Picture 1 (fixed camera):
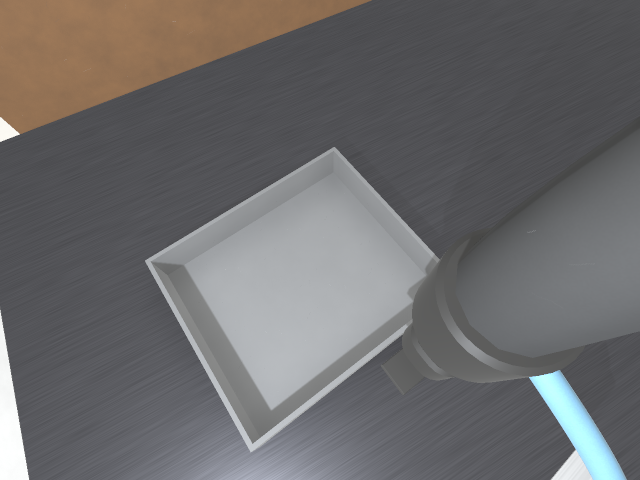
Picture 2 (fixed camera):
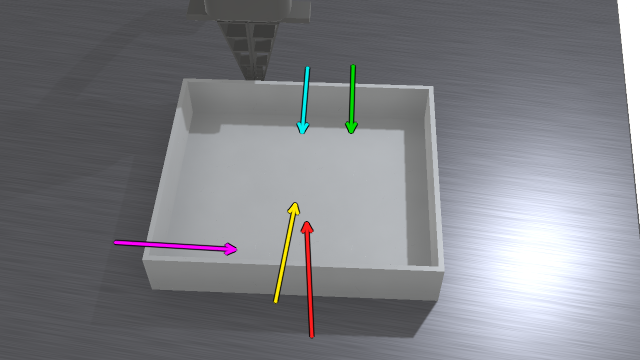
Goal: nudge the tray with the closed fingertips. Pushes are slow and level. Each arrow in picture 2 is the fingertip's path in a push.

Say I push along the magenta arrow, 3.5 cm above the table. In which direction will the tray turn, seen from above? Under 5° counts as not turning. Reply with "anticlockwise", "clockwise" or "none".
anticlockwise
